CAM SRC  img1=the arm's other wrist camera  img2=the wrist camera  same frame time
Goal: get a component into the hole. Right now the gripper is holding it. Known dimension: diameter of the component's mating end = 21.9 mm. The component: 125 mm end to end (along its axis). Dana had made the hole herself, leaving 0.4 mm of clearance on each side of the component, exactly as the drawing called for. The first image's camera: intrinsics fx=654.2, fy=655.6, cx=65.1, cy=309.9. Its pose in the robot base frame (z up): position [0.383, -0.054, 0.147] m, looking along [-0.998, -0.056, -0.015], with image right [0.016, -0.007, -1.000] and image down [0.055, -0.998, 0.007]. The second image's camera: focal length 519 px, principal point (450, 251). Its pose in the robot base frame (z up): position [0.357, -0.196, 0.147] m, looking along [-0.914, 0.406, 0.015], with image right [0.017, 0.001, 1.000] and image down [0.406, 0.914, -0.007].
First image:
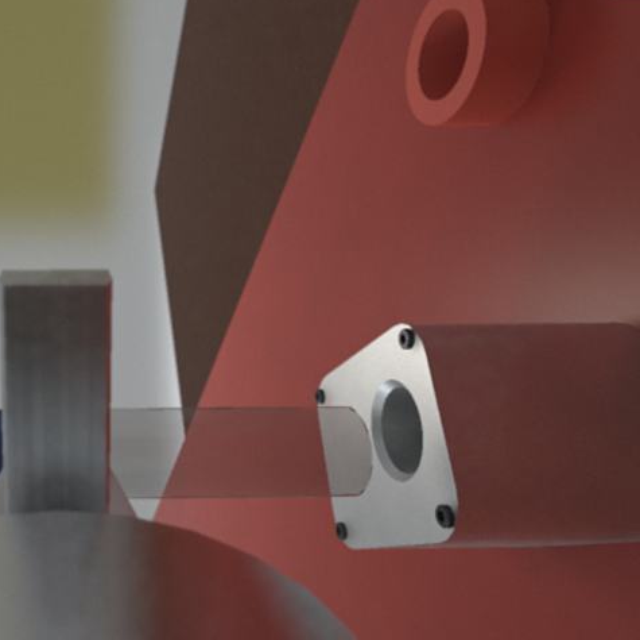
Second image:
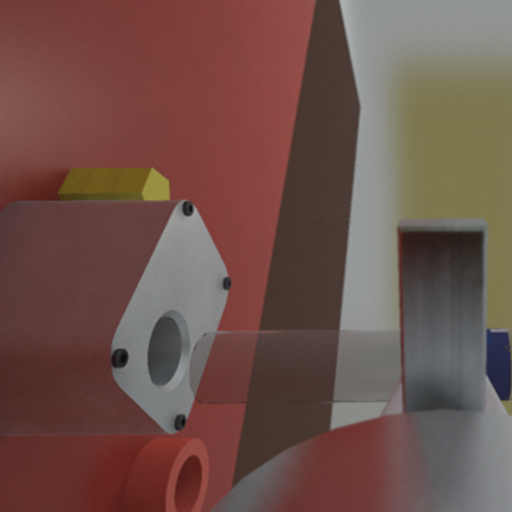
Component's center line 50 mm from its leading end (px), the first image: (152, 452)
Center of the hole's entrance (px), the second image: (170, 350)
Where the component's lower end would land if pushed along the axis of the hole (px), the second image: (150, 367)
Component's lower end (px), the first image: (353, 450)
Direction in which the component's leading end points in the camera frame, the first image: [1.00, -0.01, 0.02]
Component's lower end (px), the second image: (204, 367)
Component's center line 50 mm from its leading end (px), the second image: (367, 365)
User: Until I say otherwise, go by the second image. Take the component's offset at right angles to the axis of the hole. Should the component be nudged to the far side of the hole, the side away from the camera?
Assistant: Yes
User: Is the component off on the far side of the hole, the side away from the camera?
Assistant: No
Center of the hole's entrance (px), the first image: (395, 430)
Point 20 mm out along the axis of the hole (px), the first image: (320, 430)
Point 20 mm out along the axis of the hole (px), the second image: (231, 350)
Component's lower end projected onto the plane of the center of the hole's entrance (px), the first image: (420, 449)
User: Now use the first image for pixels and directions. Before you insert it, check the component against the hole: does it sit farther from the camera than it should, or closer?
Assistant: Closer
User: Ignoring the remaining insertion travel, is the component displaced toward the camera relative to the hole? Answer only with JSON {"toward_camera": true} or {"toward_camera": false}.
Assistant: {"toward_camera": true}
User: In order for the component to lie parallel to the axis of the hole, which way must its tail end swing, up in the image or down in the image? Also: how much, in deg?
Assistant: 0 degrees
